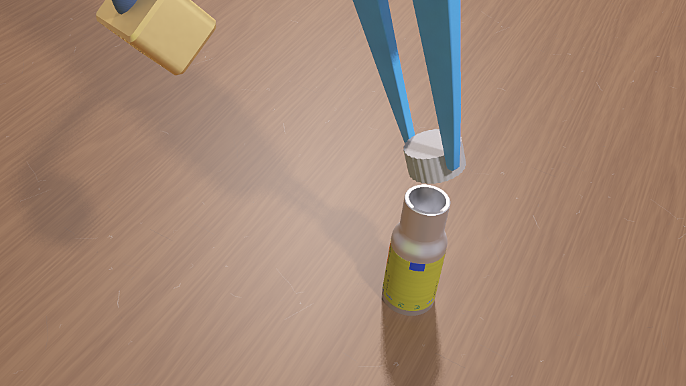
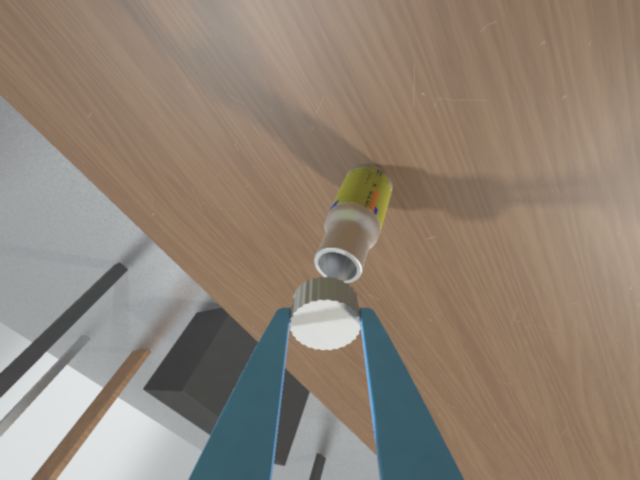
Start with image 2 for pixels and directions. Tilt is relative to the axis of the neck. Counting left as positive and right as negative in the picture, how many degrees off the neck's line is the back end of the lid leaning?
-14°

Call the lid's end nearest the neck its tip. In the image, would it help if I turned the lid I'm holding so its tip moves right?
Yes

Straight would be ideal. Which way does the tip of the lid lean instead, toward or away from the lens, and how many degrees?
Away from the lens, 15°

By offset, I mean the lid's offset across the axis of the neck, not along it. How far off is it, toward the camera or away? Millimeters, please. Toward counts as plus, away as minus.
-2.1 mm

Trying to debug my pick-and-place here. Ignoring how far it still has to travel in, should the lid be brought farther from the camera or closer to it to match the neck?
Closer
